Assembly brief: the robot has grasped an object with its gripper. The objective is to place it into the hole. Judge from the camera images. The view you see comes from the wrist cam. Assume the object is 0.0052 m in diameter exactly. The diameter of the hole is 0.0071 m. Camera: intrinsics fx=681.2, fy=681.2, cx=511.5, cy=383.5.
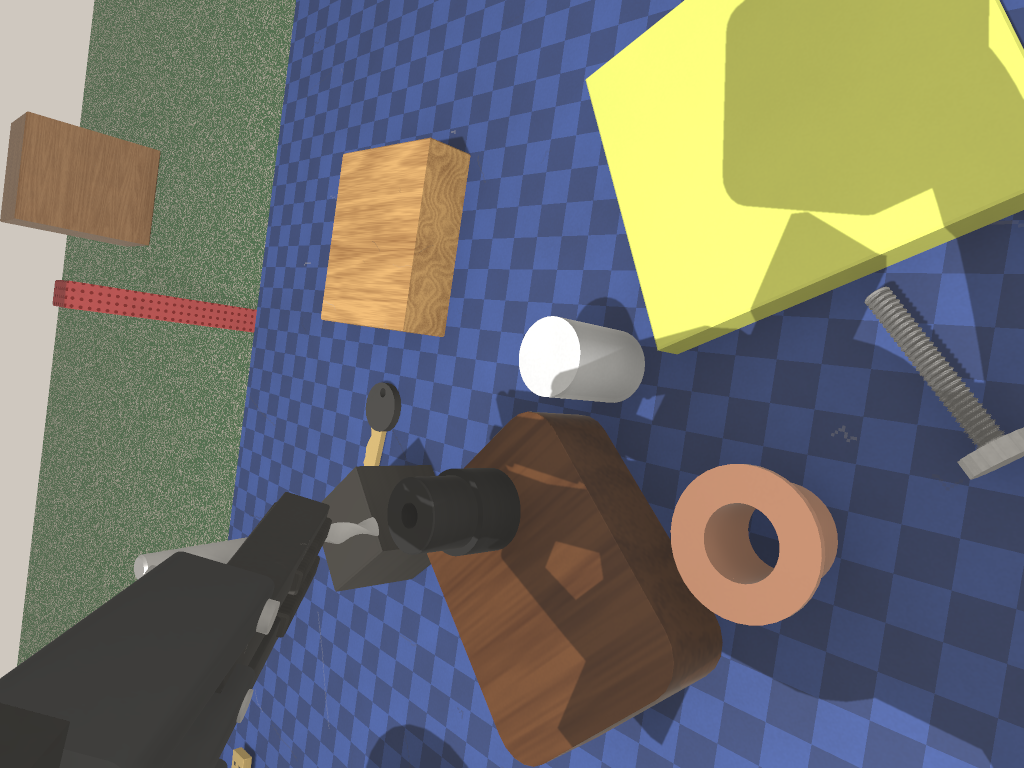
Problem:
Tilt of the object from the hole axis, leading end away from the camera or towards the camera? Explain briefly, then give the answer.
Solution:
Leading end at (375, 526)
50 mm back along its center line: (185, 560)
If it were straight, that would be at (173, 545)
The difference has a component of 10.3 px towards the camera
At about 1.9 px/mm, that's 10.3 / 1.9 = 5.4 mm
Its tail end leans asin(5.4 / 50) = 6° that way, so its leading end points away from the camera
=> away
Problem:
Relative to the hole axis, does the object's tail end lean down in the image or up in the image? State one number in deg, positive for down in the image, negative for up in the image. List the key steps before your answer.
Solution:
Leading end at (375, 526)
50 mm back along its center line: (185, 560)
If it were straight, that would be at (173, 545)
The difference has a component of 15.7 px down in the image
At about 5.01 px/mm, that's 15.7 / 5.01 = 3.1 mm
Its tail end leans asin(3.1 / 50) = 4° that way, so its leading end points up in the image
=> 4
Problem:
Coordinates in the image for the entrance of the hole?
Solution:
(409, 515)
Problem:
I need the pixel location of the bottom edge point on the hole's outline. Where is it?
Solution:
(410, 529)
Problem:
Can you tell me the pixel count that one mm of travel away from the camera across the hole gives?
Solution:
2.3
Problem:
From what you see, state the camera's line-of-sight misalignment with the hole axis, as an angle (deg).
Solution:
53 degrees
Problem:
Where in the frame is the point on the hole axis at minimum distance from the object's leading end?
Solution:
(377, 518)
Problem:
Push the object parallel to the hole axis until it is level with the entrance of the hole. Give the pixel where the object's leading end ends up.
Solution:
(406, 523)
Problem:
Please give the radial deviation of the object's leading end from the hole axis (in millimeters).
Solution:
2.5 mm
